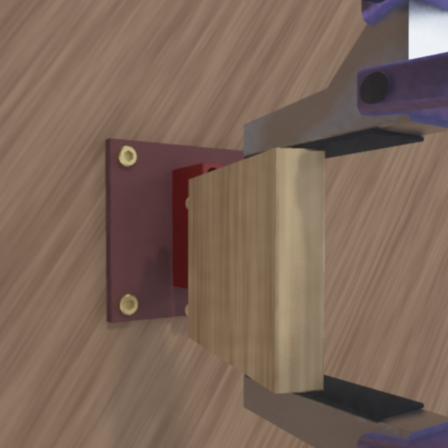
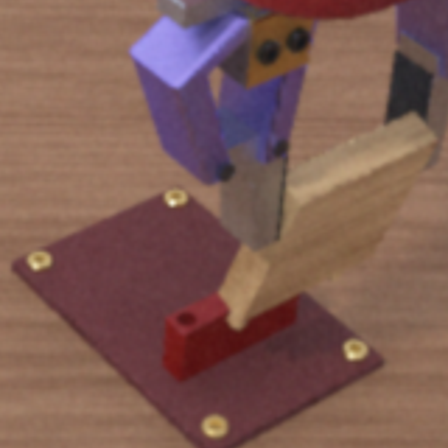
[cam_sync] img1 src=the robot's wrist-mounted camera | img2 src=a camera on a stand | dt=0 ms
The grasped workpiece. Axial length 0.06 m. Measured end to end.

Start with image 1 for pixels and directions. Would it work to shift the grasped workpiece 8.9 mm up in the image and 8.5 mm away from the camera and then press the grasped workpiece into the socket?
No. Swing the grasped workpiece's tail end 17° away from the camera, pivoting on its tip. Then make that move, and guide it straight in.
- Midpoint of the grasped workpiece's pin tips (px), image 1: [192, 256]
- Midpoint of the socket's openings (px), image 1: [213, 226]
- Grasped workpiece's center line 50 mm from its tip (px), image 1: [274, 267]
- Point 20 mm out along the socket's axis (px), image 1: [260, 225]
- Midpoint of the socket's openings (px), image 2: [235, 294]
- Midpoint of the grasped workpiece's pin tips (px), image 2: [284, 298]
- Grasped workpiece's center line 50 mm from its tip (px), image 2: [346, 180]
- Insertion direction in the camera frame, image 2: [-0.06, 0.80, 0.59]
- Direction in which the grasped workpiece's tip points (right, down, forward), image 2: [-0.24, 0.62, 0.75]
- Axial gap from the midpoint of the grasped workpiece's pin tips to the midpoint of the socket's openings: 0.8 mm
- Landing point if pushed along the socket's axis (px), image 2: [284, 300]
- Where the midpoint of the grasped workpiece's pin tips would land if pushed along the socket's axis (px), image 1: [190, 256]

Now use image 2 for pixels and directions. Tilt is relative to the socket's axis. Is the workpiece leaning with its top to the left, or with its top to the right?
Top to the right
